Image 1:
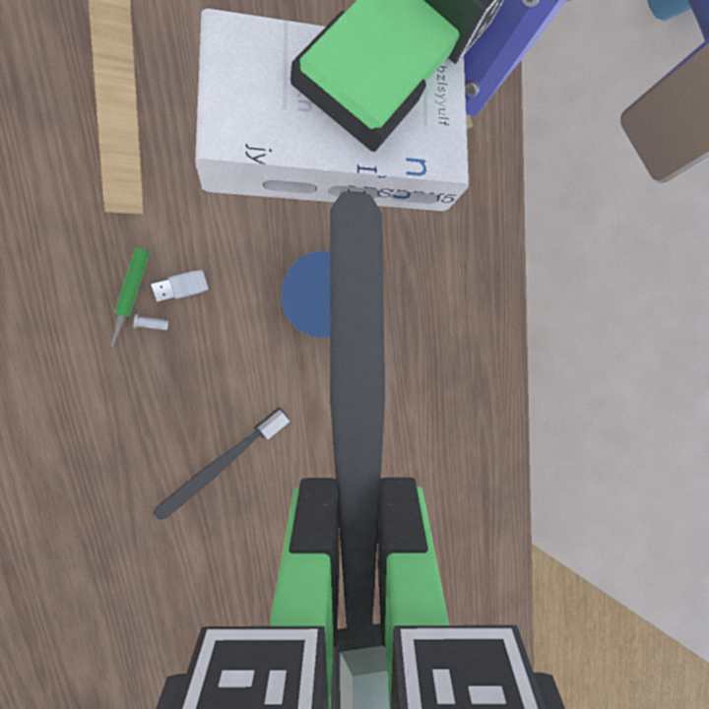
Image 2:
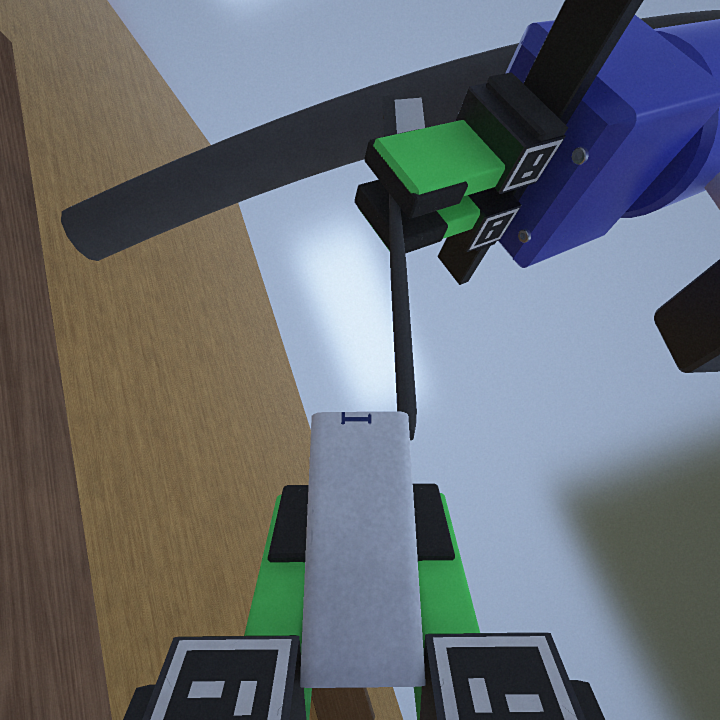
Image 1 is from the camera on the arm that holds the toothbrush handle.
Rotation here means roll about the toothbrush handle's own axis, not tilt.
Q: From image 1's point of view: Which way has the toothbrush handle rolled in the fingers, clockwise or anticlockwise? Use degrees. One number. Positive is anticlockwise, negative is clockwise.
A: -16
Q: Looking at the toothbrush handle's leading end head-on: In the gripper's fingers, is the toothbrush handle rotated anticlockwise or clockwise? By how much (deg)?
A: 16° anticlockwise
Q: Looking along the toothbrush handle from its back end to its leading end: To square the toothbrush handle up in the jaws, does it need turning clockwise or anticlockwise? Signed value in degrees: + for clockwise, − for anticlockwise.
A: -16
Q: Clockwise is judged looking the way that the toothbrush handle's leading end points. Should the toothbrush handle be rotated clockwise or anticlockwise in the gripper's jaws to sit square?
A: Anticlockwise
